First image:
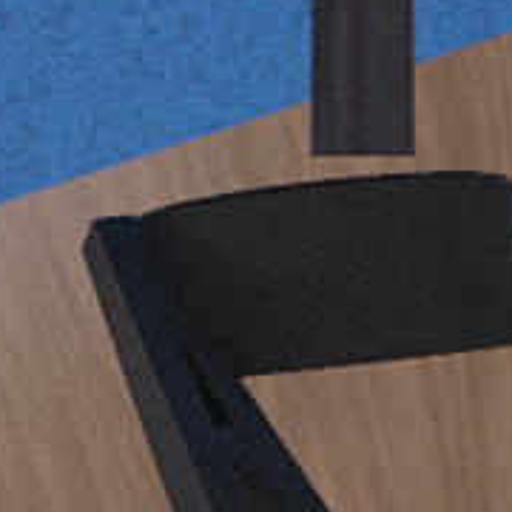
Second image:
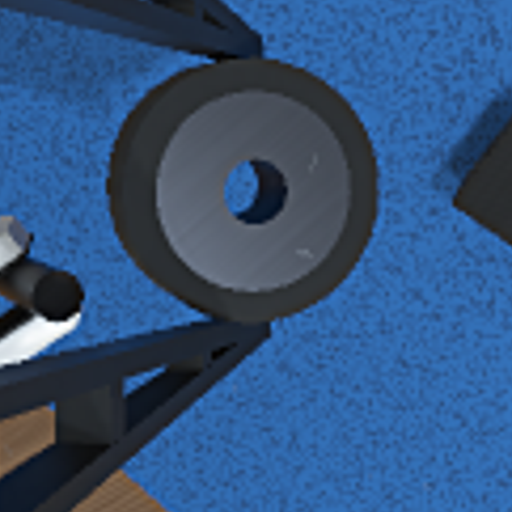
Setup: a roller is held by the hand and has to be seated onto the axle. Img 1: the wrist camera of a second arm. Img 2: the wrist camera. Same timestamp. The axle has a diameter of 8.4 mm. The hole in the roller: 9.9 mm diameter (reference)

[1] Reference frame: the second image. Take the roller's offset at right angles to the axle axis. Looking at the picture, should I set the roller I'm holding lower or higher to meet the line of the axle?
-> lower

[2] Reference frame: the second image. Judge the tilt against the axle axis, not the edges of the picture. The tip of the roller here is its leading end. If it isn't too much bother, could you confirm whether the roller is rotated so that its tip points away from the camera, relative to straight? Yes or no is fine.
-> Yes

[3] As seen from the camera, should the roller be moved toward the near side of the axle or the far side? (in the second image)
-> near

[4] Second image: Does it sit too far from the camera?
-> Yes.

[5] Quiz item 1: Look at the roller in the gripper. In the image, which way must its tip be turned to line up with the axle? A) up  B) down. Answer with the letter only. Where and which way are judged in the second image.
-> B
